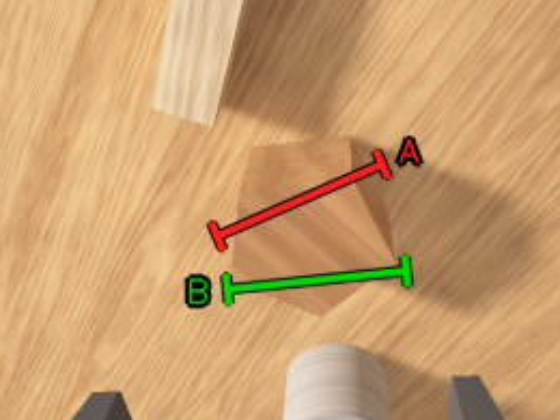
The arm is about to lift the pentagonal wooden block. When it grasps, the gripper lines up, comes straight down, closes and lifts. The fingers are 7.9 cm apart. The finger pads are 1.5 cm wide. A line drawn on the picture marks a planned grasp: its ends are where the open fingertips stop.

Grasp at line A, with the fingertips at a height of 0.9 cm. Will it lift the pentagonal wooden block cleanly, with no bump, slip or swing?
Yes
